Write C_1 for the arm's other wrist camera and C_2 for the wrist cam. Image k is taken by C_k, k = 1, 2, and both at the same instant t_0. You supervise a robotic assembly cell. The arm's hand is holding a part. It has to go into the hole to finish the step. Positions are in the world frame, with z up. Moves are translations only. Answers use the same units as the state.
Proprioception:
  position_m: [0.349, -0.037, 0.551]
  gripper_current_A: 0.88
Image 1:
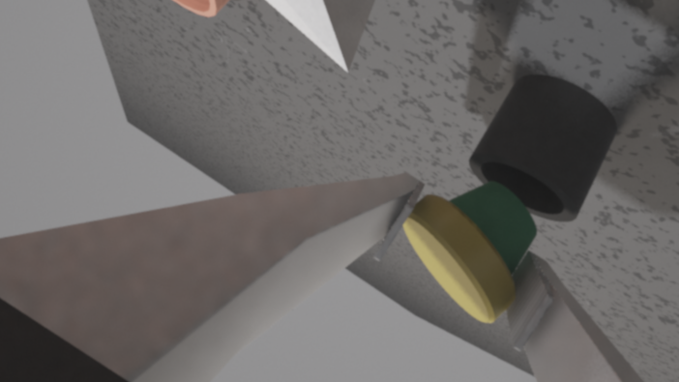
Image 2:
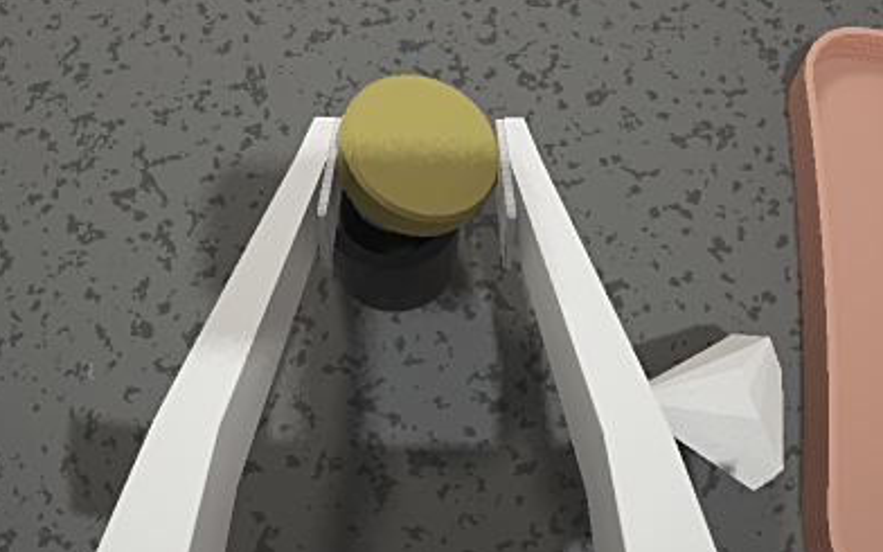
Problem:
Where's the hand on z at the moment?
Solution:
0.551 m
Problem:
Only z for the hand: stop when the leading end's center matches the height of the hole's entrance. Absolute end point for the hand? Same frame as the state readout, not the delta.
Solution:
[0.349, -0.037, 0.545]
